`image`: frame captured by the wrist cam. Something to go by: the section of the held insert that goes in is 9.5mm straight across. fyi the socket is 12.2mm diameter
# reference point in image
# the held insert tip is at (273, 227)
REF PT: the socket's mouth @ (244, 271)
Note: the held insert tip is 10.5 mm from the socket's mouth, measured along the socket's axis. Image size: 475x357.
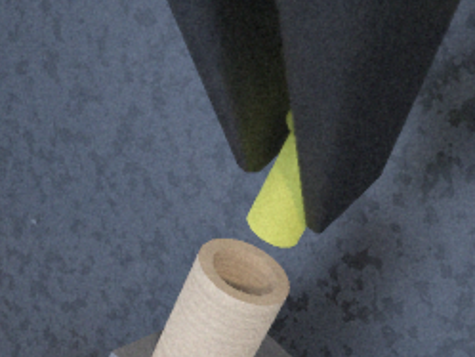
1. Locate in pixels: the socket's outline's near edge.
(235, 289)

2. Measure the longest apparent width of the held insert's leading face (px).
57 px

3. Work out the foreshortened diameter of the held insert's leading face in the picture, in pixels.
30 px

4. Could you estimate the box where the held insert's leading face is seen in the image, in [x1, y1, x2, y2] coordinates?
[247, 208, 298, 247]

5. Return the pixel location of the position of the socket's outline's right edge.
(275, 287)

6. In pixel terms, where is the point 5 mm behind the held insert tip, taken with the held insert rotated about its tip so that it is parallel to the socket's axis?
(284, 204)

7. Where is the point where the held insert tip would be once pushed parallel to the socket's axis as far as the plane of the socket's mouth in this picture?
(250, 273)

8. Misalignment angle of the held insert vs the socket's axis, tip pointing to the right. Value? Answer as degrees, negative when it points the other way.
-1

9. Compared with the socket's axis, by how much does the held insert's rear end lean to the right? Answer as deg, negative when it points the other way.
1

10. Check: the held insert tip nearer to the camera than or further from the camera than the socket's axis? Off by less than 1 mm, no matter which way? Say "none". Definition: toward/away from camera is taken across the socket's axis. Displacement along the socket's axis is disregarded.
none

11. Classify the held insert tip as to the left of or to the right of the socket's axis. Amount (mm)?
Right, 1 mm
